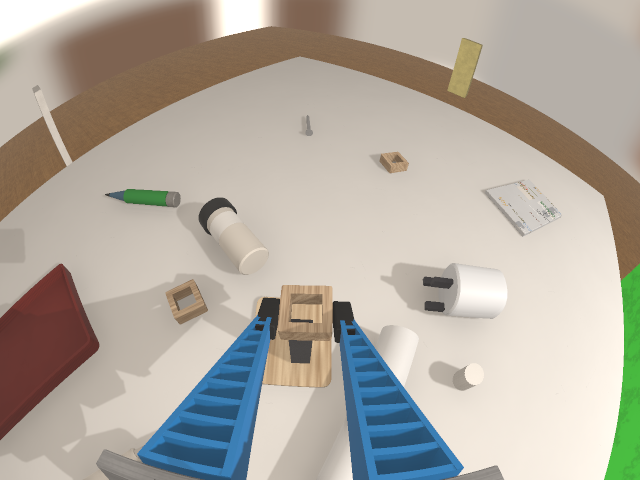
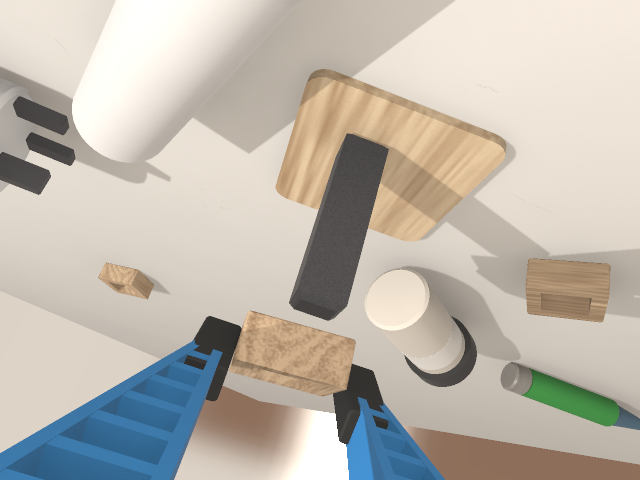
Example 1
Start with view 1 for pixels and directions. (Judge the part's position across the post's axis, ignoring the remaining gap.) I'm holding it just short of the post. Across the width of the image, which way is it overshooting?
To the right.

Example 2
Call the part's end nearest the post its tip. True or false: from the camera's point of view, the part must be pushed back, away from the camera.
False

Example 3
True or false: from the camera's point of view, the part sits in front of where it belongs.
False

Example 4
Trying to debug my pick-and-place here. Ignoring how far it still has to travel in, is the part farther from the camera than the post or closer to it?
Farther

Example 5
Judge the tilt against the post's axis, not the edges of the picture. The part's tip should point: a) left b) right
a

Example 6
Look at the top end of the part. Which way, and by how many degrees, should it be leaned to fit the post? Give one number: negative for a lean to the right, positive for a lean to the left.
-3°

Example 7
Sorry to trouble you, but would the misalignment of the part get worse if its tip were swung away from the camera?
No
